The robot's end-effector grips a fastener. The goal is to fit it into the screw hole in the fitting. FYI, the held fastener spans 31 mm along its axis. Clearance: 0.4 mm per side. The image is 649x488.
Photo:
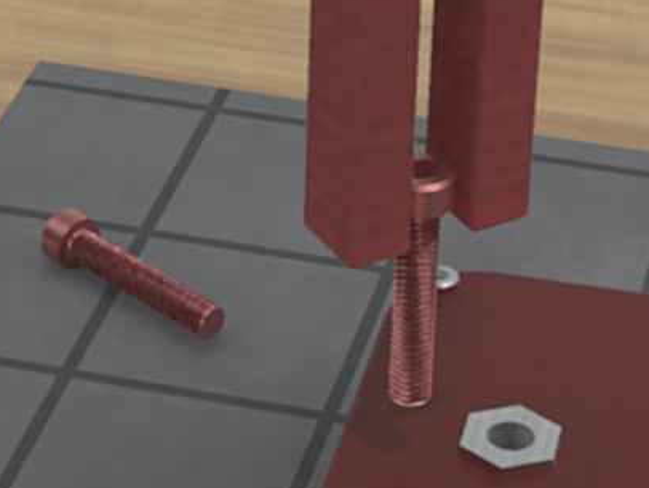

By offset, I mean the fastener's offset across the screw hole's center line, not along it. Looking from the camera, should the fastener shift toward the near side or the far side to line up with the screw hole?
Far side
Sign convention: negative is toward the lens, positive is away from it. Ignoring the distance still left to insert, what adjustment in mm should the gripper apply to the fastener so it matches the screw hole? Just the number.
2
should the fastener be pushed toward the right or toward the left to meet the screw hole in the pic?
toward the right
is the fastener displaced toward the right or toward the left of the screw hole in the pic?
toward the left
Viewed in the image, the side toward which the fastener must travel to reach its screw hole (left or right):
Right
